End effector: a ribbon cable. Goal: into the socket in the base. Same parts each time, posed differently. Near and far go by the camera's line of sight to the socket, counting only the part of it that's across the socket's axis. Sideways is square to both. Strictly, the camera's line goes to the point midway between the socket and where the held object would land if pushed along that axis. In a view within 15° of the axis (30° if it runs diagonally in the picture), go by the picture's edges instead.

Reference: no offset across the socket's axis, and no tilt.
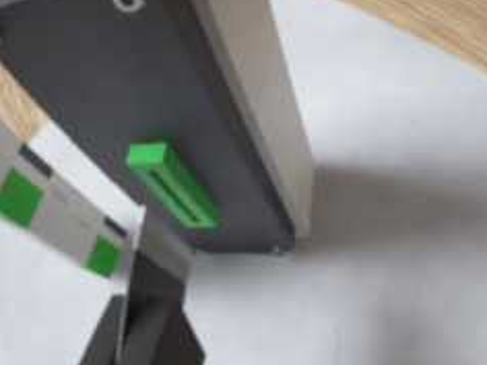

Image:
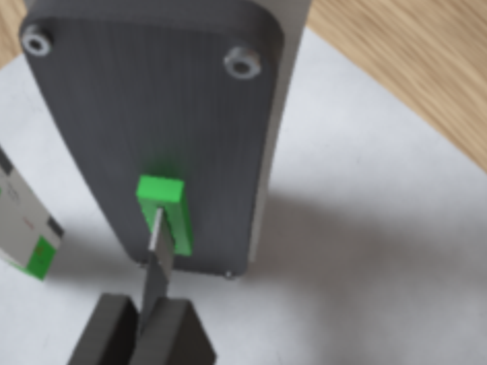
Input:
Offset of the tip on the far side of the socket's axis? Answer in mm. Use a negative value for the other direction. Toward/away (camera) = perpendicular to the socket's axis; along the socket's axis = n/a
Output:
0
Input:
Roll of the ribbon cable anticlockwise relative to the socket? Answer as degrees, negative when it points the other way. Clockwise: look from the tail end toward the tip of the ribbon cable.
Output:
0
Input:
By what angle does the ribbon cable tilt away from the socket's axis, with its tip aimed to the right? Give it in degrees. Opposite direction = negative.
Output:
0

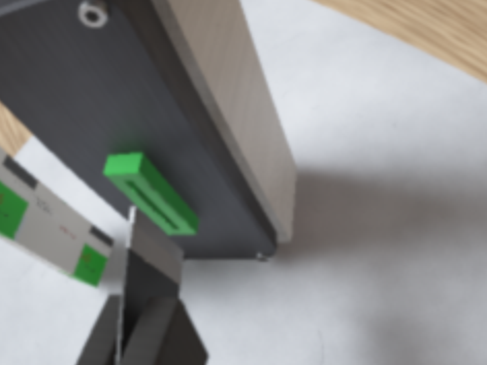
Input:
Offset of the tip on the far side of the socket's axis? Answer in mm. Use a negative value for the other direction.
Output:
-2
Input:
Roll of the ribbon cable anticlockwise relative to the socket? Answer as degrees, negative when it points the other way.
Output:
0
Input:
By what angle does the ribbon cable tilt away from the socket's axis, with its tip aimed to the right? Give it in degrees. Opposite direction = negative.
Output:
-3

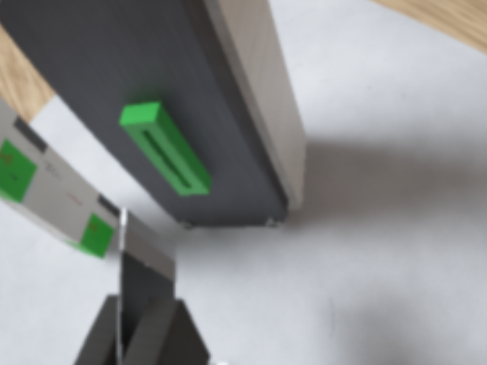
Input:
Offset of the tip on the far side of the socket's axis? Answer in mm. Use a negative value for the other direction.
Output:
5
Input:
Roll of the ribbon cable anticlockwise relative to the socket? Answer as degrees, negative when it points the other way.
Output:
0
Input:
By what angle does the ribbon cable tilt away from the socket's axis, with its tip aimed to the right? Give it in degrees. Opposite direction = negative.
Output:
-7

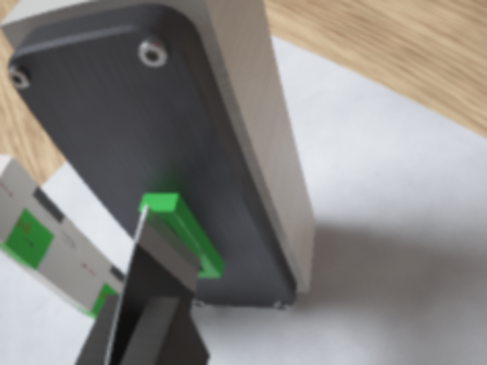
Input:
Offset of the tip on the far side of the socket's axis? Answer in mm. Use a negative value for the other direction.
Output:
-7
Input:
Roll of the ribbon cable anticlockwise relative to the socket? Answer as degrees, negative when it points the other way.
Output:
7
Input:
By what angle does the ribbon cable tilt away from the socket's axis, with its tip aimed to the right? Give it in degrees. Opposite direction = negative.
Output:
0

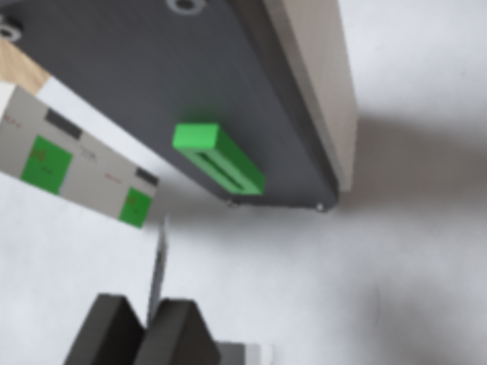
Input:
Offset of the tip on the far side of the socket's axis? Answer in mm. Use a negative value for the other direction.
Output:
9
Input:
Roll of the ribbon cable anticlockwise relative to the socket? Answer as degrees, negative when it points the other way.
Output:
-26
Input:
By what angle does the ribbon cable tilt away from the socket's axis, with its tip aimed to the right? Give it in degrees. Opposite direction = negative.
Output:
2

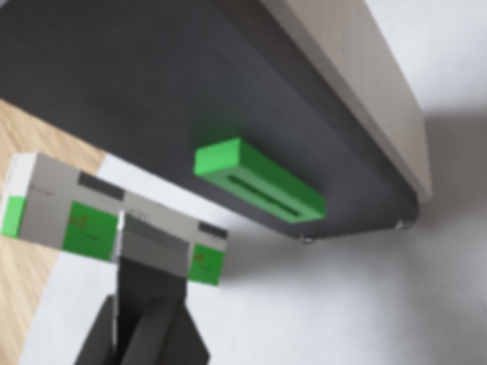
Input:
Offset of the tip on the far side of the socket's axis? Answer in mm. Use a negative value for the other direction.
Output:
22
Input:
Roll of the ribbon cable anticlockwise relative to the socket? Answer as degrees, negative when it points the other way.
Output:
-8
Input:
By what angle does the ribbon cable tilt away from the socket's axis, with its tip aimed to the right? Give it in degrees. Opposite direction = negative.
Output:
1

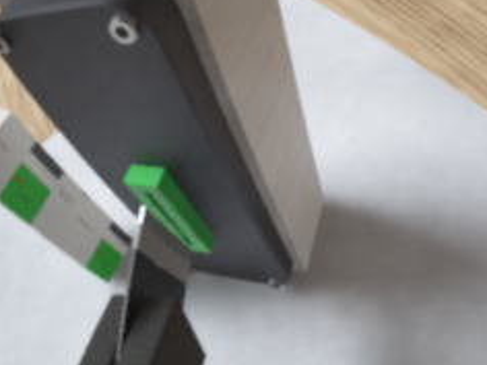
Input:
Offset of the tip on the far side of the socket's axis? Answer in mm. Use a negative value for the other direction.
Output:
-4
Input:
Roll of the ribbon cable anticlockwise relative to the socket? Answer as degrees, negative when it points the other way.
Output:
0
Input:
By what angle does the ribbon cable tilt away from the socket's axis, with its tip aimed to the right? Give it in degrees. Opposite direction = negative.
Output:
-9
